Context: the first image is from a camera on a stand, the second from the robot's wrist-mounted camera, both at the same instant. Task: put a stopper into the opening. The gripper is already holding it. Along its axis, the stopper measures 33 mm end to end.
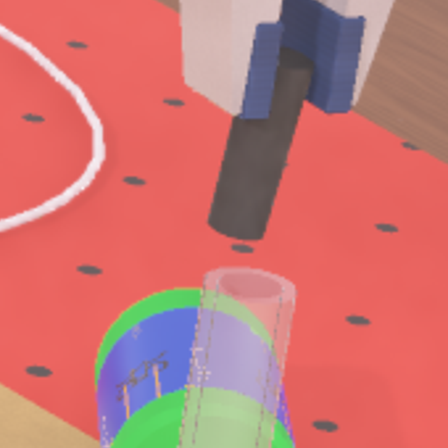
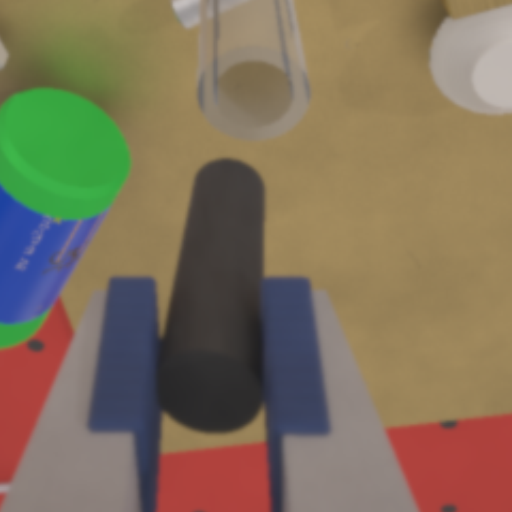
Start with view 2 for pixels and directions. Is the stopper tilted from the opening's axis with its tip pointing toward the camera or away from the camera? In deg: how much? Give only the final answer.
away, 3°
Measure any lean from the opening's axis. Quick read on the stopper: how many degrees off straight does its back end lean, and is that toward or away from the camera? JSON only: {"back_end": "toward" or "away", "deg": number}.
{"back_end": "toward", "deg": 3}
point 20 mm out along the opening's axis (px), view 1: [267, 179]
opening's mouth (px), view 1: [250, 285]
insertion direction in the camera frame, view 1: [-0.13, 0.88, 0.46]
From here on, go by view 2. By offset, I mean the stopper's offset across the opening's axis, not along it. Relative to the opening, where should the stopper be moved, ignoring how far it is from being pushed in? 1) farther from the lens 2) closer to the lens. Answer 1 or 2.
2
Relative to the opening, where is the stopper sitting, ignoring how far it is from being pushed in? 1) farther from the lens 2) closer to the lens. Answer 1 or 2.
1
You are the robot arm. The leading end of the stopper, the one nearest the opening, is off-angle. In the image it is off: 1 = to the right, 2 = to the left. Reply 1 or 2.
1
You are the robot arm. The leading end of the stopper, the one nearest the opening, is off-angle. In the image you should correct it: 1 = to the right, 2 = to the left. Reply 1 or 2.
2
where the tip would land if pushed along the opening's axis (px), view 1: [231, 256]
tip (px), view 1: [235, 228]
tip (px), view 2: [229, 188]
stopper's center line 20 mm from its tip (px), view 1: [263, 125]
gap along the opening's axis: 5 mm
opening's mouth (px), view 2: [253, 94]
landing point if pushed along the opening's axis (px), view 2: [228, 163]
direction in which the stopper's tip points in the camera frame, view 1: [-0.23, 0.86, 0.45]
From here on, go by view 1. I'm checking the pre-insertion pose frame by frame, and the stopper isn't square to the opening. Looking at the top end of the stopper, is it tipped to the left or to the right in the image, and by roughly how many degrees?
To the right, about 6°
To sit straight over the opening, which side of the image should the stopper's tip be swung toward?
Right
